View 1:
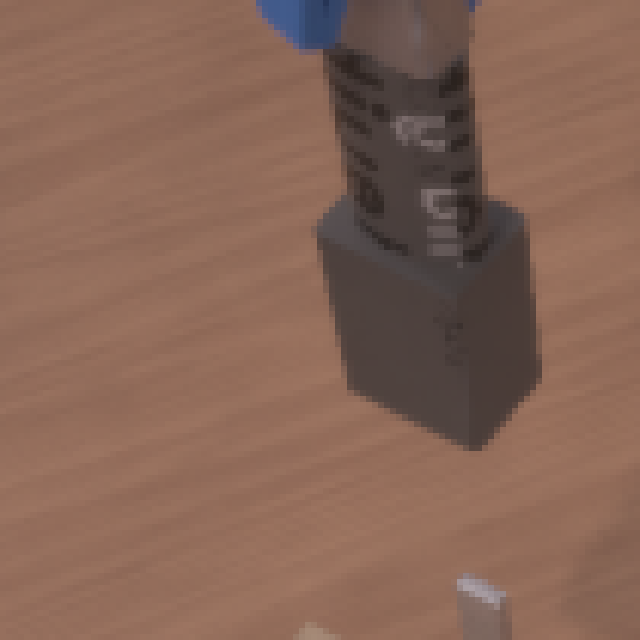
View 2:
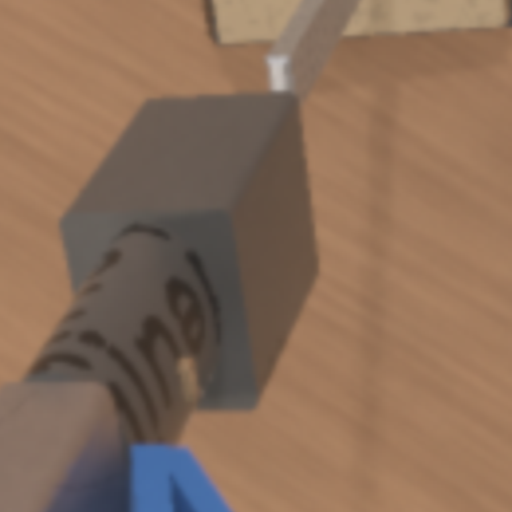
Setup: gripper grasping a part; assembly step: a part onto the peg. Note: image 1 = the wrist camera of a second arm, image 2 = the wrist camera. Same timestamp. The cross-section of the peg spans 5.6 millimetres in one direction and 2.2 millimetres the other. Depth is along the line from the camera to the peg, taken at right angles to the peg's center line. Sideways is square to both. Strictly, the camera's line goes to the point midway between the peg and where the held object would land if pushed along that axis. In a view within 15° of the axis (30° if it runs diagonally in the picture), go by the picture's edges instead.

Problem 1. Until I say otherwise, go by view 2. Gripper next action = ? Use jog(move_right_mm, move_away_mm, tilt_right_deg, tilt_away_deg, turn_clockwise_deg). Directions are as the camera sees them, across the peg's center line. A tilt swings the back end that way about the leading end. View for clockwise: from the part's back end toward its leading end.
jog(-0.8, 4.0, 0, 0, 0)

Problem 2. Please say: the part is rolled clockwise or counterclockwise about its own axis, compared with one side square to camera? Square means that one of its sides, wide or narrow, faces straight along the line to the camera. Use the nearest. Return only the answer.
counterclockwise

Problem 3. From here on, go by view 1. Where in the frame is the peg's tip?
[480, 585]

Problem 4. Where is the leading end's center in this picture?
[446, 384]

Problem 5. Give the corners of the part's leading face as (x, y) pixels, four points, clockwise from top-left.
[417, 313], [546, 377], [477, 457], [344, 391]

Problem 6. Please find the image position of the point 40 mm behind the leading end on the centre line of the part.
[391, 37]

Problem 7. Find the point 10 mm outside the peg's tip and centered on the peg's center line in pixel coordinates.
[470, 526]

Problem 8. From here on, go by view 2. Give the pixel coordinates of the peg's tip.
[280, 89]

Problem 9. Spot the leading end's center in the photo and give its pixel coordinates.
[232, 189]

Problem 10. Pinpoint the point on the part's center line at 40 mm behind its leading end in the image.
[74, 462]

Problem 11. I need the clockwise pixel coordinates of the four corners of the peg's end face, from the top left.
[271, 65], [283, 65], [289, 112], [277, 112]

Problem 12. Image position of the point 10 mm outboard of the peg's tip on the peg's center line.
[253, 134]

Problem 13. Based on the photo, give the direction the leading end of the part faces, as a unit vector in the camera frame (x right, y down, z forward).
[0.32, -0.59, 0.75]

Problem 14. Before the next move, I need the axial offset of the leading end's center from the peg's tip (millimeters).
27.0 mm

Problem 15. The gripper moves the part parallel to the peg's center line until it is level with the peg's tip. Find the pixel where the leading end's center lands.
[308, 57]

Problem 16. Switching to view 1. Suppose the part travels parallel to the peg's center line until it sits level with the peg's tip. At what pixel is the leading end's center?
[474, 557]
